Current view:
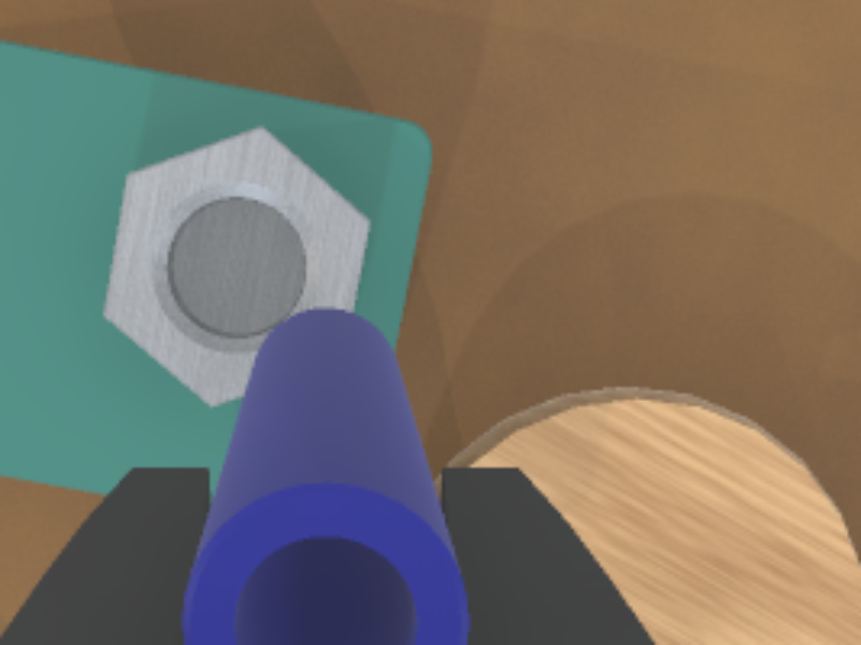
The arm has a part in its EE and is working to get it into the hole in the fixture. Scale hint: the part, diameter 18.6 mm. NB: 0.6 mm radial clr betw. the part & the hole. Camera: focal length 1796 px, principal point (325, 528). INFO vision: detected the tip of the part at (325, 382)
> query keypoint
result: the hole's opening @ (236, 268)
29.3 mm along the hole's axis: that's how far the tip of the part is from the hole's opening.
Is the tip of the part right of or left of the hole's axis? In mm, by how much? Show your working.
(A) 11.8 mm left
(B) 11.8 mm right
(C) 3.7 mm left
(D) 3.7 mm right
Leading end at (325, 382), hole at (236, 268)
Gap along the axis ≈ 29.3 mm
Pushed straight in, it lands at (321, 366)
Its miss has a component of 84.1 px right
Scale that way ≈ 7.13 px/mm
Offset = 84.1 / 7.13 = 11.8 mm
=> B
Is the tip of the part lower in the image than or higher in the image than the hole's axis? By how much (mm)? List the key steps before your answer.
Leading end at (325, 382), hole at (236, 268)
Gap along the axis ≈ 29.3 mm
Pushed straight in, it lands at (321, 366)
Its miss has a component of 98.5 px down in the image
Scale that way ≈ 7.17 px/mm
Offset = 98.5 / 7.17 = 13.7 mm
=> 13.7 mm lower
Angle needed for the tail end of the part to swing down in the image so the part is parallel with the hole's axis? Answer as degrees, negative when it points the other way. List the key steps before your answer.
Leading end at (325, 382)
50 mm back along its center line: (325, 454)
If it were straight, that would be at (337, 420)
The difference has a component of 33.9 px down in the image
At about 10.21 px/mm, that's 33.9 / 10.21 = 3.3 mm
Its tail end leans asin(3.3 / 50) = 4° that way, so its leading end points up in the image
=> -4
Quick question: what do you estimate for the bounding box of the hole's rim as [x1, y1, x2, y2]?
[165, 196, 306, 339]
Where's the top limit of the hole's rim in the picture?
(235, 196)
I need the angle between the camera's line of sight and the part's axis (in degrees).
8
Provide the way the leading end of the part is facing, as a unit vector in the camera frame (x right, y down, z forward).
[0.00, -0.22, 0.98]
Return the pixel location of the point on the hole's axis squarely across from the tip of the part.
(230, 271)
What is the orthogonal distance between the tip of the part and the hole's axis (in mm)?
18.1
